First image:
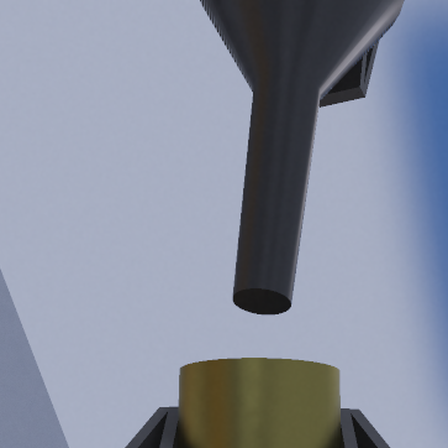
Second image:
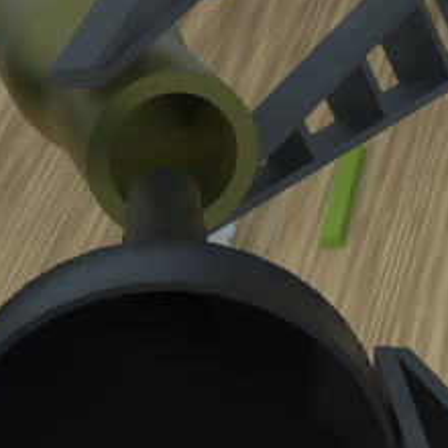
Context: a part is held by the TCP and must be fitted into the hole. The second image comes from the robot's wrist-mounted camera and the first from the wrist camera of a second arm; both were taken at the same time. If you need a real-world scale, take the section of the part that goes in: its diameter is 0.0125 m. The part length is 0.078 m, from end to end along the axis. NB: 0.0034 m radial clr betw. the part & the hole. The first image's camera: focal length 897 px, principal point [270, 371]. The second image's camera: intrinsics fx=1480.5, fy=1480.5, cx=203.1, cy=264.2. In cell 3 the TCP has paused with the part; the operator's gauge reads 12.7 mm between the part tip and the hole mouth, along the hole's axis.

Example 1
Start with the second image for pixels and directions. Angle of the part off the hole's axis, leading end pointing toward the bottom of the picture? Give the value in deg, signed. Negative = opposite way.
-1

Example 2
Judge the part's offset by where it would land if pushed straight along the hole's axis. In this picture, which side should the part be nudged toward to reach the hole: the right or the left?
It should be nudged toward the right.

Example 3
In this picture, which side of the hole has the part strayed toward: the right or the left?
It has strayed toward the left.

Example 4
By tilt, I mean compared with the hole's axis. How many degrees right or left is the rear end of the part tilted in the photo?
13° left.

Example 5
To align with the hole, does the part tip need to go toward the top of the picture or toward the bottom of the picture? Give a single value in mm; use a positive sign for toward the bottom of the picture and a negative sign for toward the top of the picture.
-2.1

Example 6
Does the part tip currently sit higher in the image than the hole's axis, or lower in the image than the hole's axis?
Lower
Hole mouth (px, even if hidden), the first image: [259, 371]
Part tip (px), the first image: [261, 302]
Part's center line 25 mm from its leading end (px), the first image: [276, 176]
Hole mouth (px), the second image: [173, 157]
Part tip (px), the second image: [164, 200]
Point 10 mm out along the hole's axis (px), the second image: [191, 177]
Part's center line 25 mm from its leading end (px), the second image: [165, 269]
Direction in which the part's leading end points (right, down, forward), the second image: [-0.03, -0.38, 0.93]
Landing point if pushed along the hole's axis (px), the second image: [144, 173]
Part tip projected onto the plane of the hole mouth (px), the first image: [261, 376]
